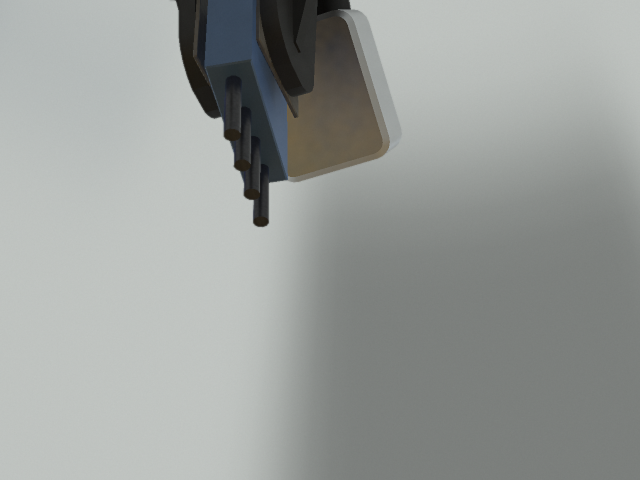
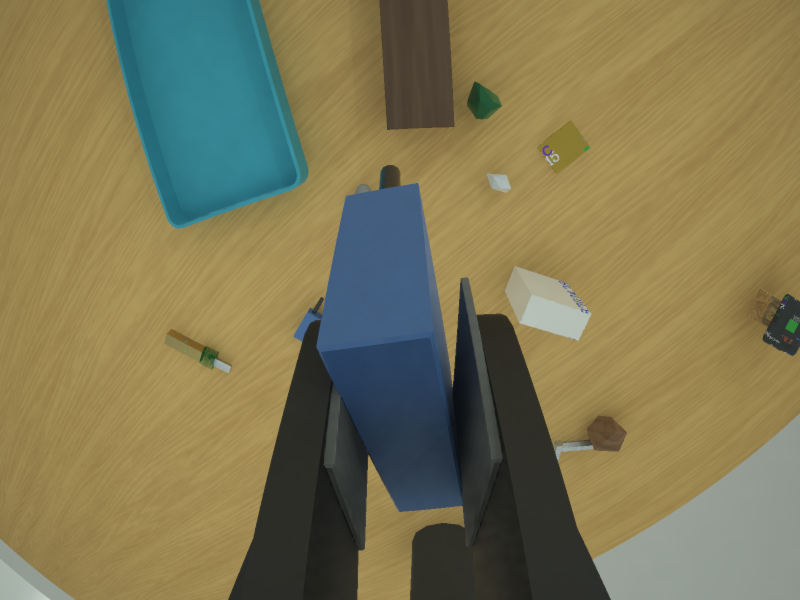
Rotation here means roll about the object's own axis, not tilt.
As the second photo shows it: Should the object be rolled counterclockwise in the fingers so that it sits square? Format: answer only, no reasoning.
no
